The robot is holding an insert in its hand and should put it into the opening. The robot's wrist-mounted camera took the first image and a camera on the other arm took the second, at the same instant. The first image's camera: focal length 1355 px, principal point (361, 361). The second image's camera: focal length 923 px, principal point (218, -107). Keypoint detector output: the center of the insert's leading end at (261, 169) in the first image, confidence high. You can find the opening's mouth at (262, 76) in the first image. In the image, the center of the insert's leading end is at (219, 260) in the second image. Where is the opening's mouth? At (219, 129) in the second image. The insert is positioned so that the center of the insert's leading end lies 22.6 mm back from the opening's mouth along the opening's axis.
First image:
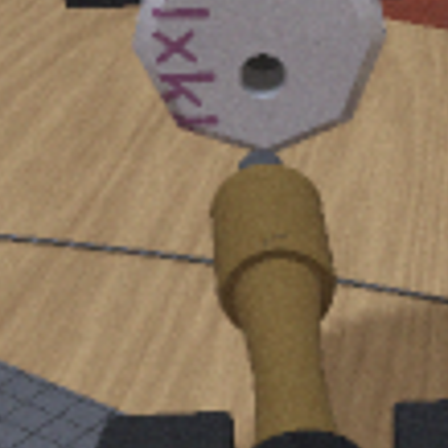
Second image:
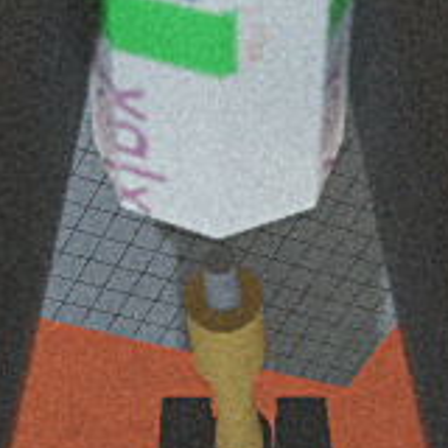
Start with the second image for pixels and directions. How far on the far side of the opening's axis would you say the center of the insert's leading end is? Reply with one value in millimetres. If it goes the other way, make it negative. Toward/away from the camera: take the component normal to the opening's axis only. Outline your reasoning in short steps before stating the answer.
The second image: tip at (219, 260), opening at (219, 129)
The first image: tip at (261, 169), opening at (262, 76)
Let g be the gap along the axis, d the offset away from the second image's camera, and s the offset to the right in the second image
s ≈ -0.1 mm
In the second image it looks 16.5 mm out along the axis: 0.73 g - 0.68 d = 16.5
In the first image it looks 8.9 mm out along the axis: 0.39 g + 0.92 d - 0.07 s = 8.9
Solving: g = 22.7 mm, d = 0.1 mm
Answer: 0.1
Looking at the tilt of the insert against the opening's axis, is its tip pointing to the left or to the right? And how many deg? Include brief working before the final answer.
Tip at (219, 260)
30 mm back along its center line: (233, 388)
If it were straight, that would be at (219, 402)
The difference has a component of 14.6 px to the right
At about 6.85 px/mm, that's 14.6 / 6.85 = 2.1 mm
Its rear end leans asin(2.1 / 30) = 4° that way, so its tip points to the left
Answer: 4° left
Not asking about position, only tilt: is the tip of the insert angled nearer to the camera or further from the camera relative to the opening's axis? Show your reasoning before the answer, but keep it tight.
Tip at (219, 260)
30 mm back along its center line: (233, 388)
If it were straight, that would be at (219, 402)
The difference has a component of 13.9 px further from the camera
At about 6.54 px/mm, that's 13.9 / 6.54 = 2.1 mm
Its rear end leans asin(2.1 / 30) = 4° that way, so its tip points nearer to the camera
Answer: nearer
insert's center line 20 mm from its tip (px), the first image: (276, 289)
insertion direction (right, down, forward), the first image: [-0.05, -0.57, 0.82]
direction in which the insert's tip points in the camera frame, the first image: [-0.13, -0.62, 0.77]
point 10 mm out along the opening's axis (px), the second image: (219, 190)
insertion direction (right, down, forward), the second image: [0.00, -0.88, -0.48]
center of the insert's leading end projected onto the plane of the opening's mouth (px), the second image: (219, 128)
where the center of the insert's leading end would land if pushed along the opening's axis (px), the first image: (262, 77)
